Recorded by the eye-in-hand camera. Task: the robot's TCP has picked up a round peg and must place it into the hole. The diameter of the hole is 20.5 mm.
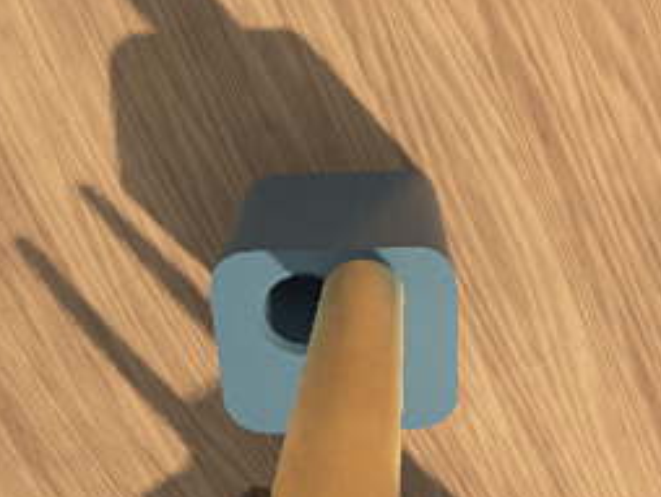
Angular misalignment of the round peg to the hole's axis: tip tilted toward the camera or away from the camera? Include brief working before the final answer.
Tip at [363, 294]
50 mm back along its center line: [350, 390]
If it were straight, that would be at [362, 400]
The difference has a component of 9.0 px toward the camera
At about 4.15 px/mm, that's 9.0 / 4.15 = 2.2 mm
Its tail end leans asin(2.2 / 50) = 3° that way, so its tip points away from the camera
=> Away

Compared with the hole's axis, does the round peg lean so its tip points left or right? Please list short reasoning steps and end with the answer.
Tip at [363, 294]
50 mm back along its center line: [350, 390]
If it were straight, that would be at [362, 400]
The difference has a component of 13.1 px left
At about 5.08 px/mm, that's 13.1 / 5.08 = 2.6 mm
Its tail end leans asin(2.6 / 50) = 3° that way, so its tip points right
=> Right

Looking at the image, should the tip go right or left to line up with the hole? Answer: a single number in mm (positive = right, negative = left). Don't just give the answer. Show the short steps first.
Tip at [363, 294], hole at [303, 313]
Gap along the axis ≈ 0.7 mm
Pushed straight in, it lands at [363, 292]
Its miss has a component of 58.3 px right
Scale that way ≈ 3.99 px/mm
Offset = 58.3 / 3.99 = 14.6 mm
=> -14.6

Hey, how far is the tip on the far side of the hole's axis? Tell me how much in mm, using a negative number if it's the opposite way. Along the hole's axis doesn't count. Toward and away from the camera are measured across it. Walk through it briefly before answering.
Tip at [363, 294], hole at [303, 313]
Gap along the axis ≈ 0.7 mm
Pushed straight in, it lands at [363, 292]
Its miss has a component of 26.0 px toward the camera
Scale that way ≈ 3.5 px/mm
Offset = 26.0 / 3.5 = 7.4 mm
=> -7.4

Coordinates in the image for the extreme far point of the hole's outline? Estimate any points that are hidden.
[300, 348]

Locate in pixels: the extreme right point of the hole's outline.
[343, 317]

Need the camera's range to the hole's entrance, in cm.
23.0 cm

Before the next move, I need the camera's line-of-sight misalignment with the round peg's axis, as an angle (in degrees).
23

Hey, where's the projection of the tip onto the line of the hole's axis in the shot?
[303, 315]
